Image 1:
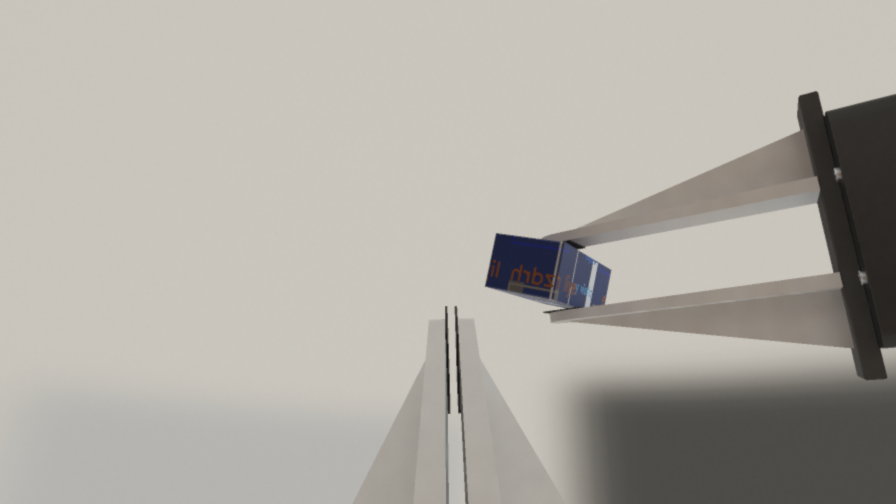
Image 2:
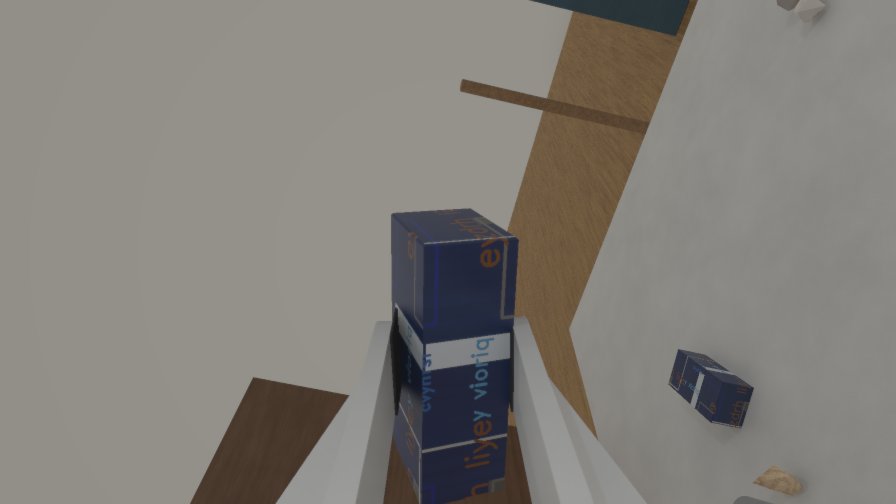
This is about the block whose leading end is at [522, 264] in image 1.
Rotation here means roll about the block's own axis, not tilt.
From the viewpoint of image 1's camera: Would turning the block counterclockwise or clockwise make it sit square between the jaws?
counterclockwise
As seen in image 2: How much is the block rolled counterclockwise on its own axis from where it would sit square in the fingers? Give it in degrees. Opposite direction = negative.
19
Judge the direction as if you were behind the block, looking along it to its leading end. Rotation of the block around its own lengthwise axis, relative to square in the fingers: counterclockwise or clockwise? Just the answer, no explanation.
counterclockwise
